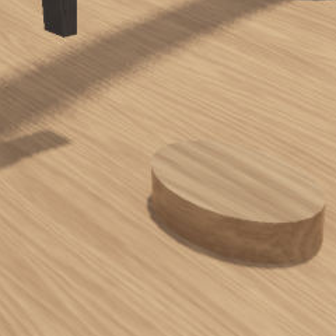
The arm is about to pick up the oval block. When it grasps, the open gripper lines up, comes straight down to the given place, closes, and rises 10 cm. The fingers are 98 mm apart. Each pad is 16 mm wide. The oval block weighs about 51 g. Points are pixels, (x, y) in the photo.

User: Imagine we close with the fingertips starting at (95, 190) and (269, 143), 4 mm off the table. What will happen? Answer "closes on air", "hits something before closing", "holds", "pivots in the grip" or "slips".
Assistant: slips
